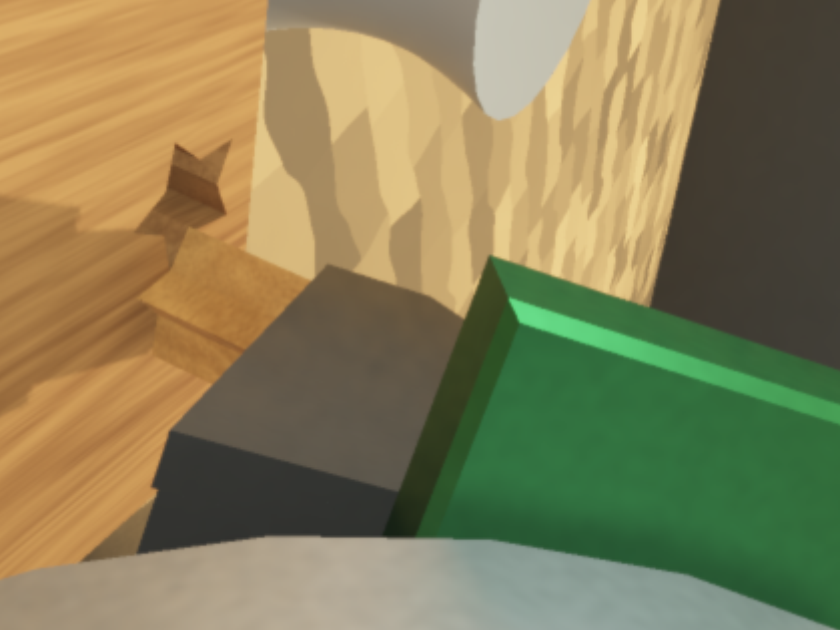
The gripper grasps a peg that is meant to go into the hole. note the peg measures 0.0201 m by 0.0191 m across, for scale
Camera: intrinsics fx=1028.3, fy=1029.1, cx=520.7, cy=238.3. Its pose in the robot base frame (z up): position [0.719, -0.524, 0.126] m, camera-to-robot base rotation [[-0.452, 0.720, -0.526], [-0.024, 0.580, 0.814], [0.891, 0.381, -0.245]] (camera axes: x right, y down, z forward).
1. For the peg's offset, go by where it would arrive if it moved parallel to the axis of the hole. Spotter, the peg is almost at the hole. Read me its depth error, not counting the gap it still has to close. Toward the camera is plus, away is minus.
-9.3 mm

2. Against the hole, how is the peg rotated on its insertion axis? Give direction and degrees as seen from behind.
Clockwise 21.6°

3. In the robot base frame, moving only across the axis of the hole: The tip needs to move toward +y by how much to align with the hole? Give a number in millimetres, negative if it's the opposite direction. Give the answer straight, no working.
-13.3

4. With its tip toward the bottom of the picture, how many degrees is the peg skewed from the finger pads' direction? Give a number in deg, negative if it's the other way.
+1.8

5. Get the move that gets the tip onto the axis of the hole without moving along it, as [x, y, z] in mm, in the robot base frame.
[-6.8, -13.3, 0.0]

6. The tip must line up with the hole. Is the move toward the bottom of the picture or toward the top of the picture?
Up

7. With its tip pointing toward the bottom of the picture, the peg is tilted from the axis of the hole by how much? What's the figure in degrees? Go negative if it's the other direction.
+0.9

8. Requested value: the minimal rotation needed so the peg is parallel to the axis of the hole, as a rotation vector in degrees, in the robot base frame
[-1, 1, 0]

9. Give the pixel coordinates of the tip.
(184, 288)

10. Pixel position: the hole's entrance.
(189, 200)

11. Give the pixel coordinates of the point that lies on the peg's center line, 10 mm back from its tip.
(240, 314)

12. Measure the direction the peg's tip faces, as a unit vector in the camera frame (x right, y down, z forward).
[-0.90, -0.36, 0.26]

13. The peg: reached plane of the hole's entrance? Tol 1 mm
Yes

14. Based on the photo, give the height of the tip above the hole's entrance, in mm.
0.4 mm

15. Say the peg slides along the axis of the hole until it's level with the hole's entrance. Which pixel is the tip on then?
(182, 287)

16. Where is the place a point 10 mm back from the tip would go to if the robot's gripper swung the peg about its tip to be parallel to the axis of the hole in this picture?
(240, 315)
